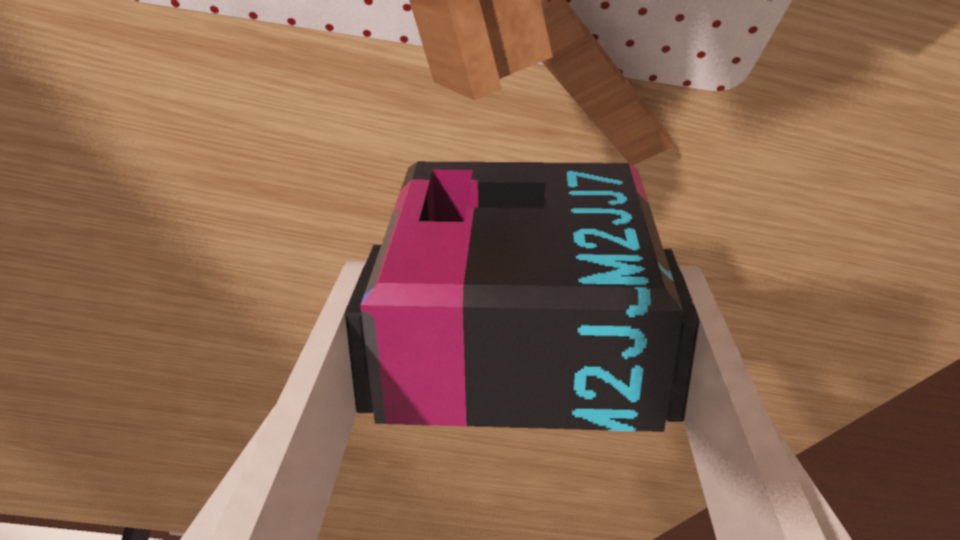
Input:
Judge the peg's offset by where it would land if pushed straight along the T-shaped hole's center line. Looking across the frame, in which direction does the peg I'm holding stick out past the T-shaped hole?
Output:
To the right.
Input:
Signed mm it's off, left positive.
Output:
-2.1 mm
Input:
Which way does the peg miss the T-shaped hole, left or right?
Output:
right
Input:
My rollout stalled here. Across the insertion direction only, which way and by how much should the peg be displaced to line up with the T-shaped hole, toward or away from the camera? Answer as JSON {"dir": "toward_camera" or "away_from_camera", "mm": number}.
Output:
{"dir": "toward_camera", "mm": 16.2}
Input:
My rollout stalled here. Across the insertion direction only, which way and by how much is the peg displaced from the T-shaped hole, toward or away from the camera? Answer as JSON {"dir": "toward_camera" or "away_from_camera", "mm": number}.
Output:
{"dir": "away_from_camera", "mm": 16.2}
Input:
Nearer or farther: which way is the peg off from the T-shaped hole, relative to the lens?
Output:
Farther
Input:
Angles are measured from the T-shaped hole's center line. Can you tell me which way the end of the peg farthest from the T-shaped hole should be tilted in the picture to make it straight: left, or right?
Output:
Right
